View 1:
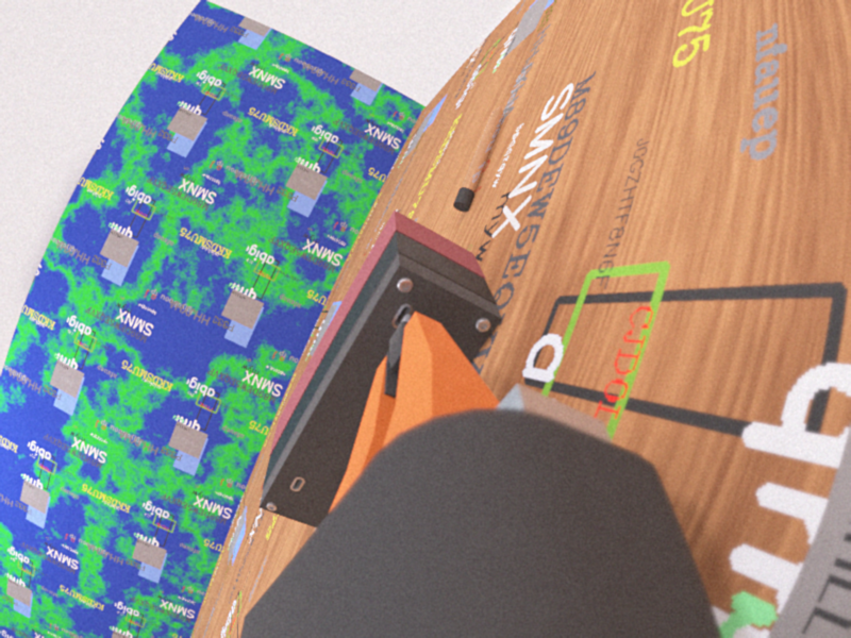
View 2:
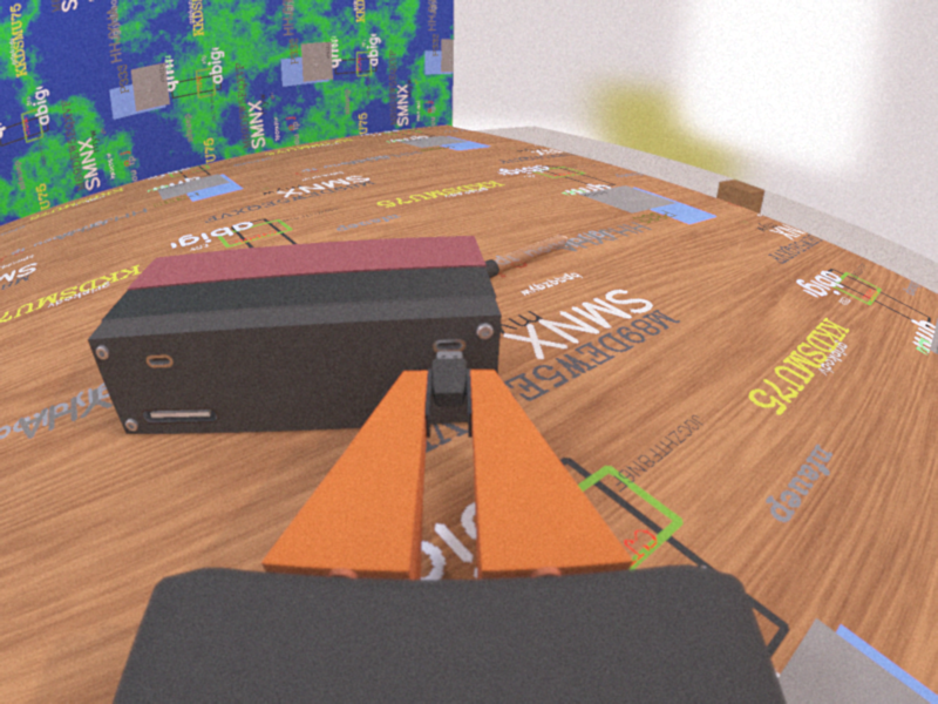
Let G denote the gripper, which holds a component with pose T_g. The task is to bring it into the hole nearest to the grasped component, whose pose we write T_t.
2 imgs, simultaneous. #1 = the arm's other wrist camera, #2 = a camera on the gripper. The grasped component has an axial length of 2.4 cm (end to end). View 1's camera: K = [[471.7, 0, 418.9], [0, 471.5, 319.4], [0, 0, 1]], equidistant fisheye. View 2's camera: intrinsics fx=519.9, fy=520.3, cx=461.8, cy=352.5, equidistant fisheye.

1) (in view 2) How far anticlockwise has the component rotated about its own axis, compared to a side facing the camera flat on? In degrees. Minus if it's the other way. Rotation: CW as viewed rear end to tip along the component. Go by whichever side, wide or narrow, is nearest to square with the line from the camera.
2
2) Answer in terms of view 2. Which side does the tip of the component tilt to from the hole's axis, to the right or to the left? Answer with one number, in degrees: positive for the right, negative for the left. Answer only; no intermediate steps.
6
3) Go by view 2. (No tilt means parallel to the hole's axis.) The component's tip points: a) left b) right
b
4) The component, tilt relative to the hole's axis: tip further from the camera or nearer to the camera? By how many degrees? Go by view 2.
further, 1°
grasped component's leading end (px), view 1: (404, 322)
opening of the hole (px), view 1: (402, 316)
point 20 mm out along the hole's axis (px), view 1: (404, 344)
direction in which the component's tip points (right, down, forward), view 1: [-0.01, -0.54, 0.84]
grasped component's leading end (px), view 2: (449, 354)
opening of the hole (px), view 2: (449, 346)
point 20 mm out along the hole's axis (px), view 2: (455, 381)
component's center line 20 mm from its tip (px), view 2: (449, 391)
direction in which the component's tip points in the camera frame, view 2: [-0.01, -0.54, 0.84]
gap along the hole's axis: 4 mm
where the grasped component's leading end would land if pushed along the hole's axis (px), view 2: (448, 348)
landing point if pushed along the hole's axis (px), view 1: (403, 317)
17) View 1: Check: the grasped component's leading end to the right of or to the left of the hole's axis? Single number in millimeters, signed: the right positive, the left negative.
0
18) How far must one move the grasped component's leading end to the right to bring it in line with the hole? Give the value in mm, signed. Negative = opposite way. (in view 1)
0
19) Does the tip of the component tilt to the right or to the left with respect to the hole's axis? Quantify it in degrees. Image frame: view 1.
right, 3°
